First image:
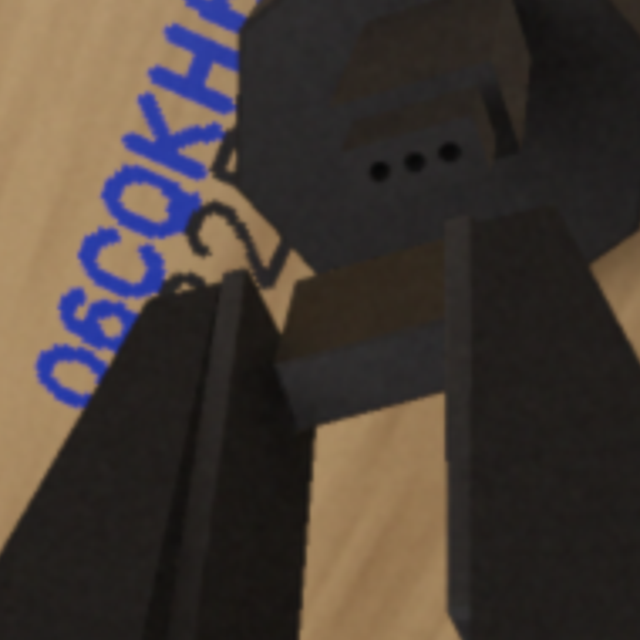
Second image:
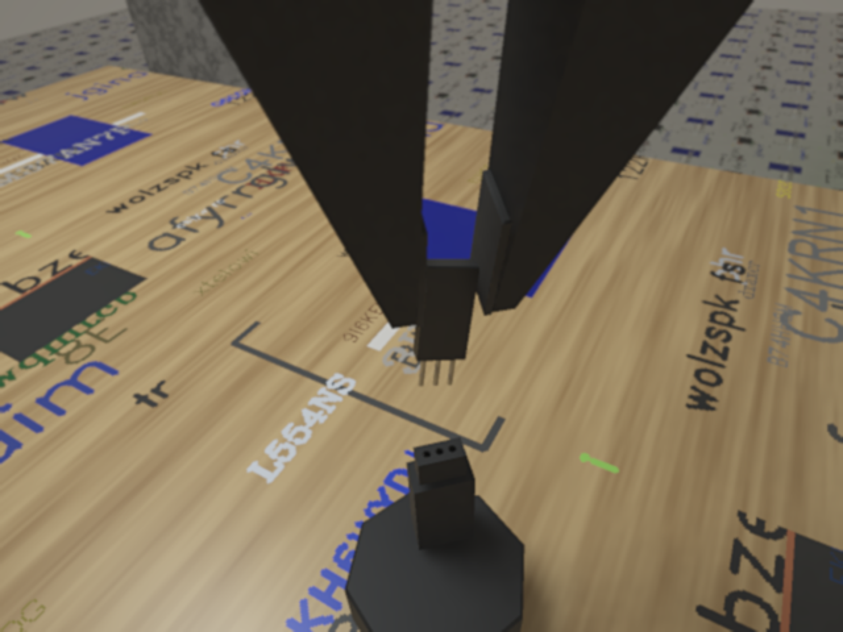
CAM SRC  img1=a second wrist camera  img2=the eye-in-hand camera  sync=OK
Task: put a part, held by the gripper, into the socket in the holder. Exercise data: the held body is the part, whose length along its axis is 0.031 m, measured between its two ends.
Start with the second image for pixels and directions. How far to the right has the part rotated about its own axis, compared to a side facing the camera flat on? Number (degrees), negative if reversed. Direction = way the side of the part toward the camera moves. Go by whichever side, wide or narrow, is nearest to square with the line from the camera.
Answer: 17
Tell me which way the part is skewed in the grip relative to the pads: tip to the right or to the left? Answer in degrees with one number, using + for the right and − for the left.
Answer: -10
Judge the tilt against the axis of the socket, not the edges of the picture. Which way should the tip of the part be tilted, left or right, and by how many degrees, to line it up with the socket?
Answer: Right, 8 degrees
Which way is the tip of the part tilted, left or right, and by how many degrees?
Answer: Left, 8 degrees
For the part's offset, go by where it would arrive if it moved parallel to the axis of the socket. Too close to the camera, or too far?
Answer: Too far.
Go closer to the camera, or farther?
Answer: Closer.
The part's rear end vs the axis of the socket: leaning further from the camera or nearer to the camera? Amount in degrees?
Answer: Further, 13 degrees
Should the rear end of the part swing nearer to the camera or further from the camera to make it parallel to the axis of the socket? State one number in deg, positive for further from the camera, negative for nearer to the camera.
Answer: -13
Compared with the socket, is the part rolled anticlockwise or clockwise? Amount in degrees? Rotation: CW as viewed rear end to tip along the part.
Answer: Clockwise, 2 degrees
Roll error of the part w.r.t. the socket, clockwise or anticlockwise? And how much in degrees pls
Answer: Clockwise, 2 degrees
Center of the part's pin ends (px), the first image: [377, 264]
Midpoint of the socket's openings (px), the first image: [415, 163]
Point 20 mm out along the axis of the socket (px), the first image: [391, 251]
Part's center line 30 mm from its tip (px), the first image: [375, 369]
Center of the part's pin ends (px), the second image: [435, 384]
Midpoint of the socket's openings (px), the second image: [439, 451]
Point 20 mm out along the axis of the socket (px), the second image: [438, 401]
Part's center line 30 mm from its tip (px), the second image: [450, 267]
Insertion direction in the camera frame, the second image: [0.04, 0.76, 0.65]
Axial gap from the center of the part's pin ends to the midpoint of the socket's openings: 24.7 mm
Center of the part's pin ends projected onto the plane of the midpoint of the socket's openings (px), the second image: [437, 447]
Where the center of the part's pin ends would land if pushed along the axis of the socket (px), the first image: [408, 152]
